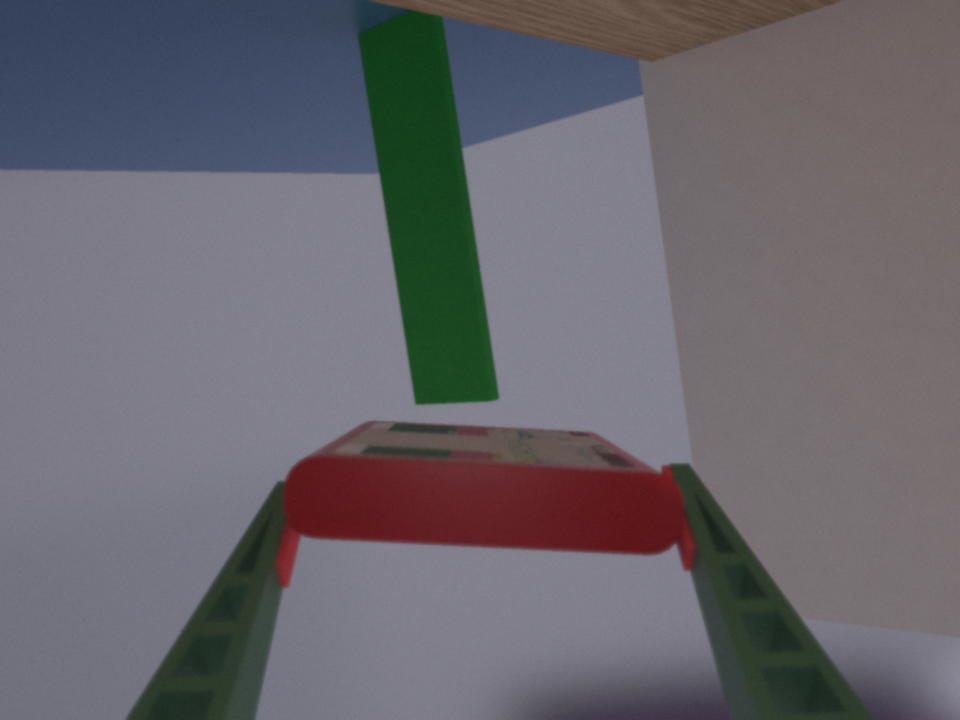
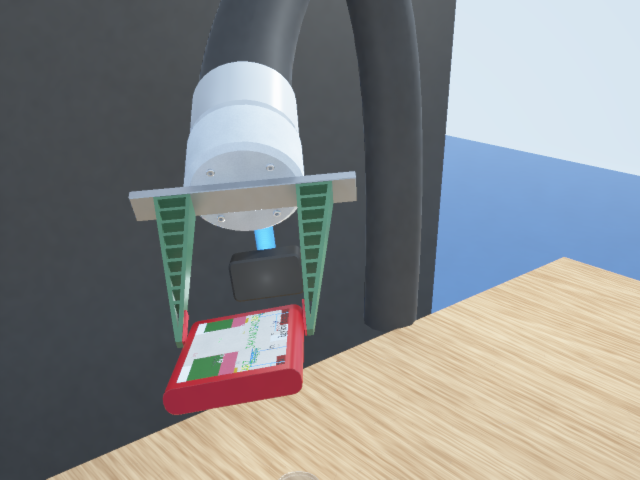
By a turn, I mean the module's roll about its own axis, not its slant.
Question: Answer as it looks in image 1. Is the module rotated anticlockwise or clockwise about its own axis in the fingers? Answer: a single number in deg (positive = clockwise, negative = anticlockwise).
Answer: 5.6
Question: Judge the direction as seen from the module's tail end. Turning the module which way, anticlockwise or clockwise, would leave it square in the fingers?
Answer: Anticlockwise
